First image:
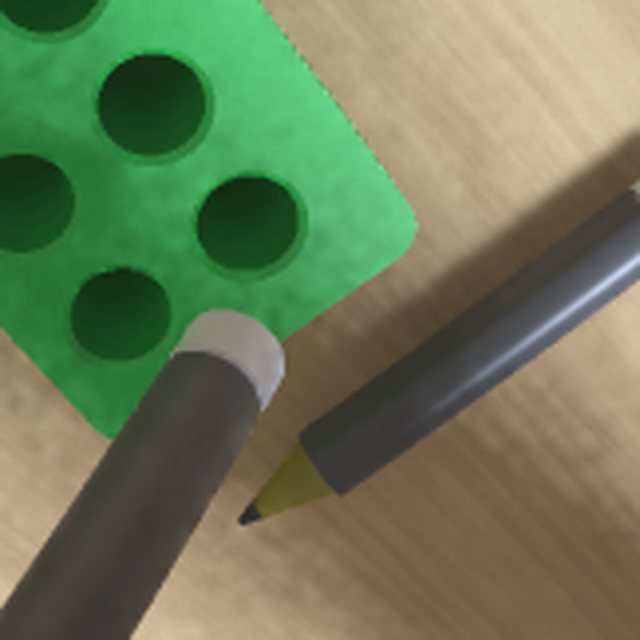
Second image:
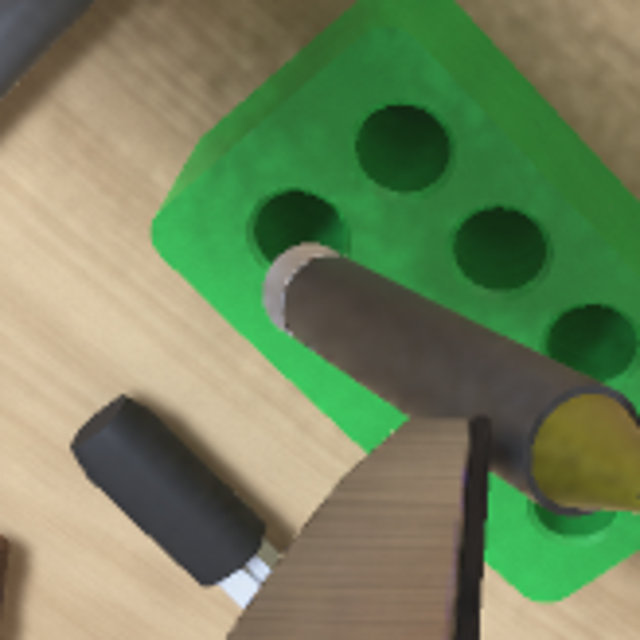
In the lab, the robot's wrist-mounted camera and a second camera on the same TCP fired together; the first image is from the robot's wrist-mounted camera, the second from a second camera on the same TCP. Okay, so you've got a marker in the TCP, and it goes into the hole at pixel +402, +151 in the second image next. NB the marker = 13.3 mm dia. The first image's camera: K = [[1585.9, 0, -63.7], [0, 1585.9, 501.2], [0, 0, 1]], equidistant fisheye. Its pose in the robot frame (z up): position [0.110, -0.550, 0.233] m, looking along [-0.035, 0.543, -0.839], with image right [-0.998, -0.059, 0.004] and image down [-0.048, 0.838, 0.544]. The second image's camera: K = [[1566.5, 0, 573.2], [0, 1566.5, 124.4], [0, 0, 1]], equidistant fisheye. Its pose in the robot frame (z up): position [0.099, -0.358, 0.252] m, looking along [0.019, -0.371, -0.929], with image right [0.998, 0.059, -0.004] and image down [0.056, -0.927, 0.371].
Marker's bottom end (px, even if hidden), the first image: (238, 348)
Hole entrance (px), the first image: (121, 319)
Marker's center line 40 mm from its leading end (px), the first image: (103, 564)
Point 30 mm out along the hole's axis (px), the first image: (146, 425)
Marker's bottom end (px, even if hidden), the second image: (305, 289)
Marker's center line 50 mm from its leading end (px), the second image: (454, 377)
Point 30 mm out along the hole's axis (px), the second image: (379, 237)
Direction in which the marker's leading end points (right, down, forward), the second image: [-0.49, -0.10, 0.87]
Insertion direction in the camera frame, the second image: [0.00, -0.37, 0.93]
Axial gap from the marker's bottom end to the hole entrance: 27.2 mm
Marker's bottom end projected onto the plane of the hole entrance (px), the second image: (332, 208)
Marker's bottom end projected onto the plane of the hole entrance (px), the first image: (205, 259)

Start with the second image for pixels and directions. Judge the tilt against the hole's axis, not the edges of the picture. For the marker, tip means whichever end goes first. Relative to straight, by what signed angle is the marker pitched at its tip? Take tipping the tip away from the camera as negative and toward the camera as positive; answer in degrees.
-24°

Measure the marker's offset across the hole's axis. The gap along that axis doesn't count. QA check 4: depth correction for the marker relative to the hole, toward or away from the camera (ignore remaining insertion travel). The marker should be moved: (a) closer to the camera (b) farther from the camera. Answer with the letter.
a

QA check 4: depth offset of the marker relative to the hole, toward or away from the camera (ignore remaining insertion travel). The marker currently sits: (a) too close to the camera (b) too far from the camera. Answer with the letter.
b

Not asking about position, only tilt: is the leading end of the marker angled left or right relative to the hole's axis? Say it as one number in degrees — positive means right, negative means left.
-23

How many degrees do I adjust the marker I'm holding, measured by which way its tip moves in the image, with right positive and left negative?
23°

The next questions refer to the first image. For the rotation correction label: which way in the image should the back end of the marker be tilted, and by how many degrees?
Right, 32°
